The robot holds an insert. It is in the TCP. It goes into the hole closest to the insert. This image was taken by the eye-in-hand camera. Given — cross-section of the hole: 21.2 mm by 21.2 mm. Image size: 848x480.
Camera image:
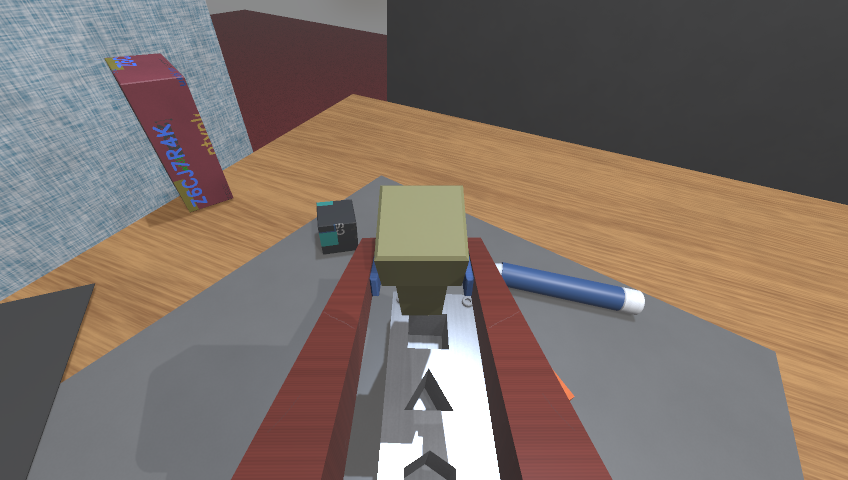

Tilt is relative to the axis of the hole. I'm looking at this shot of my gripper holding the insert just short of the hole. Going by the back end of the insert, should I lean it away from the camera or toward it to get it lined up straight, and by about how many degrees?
Away from the camera, 18°

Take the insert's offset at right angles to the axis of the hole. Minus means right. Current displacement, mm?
5.8 mm

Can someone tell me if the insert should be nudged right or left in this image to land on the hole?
It should be nudged right.

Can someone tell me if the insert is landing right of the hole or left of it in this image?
It's landing left of it.

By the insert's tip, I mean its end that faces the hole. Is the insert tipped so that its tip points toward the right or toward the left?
Its tip points toward the right.

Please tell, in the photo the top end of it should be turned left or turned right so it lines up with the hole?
right

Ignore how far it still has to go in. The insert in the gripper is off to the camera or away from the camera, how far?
Away from the camera, 1.5 mm.

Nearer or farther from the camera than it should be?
farther

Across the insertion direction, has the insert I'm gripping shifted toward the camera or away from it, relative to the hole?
It has shifted away from the camera.
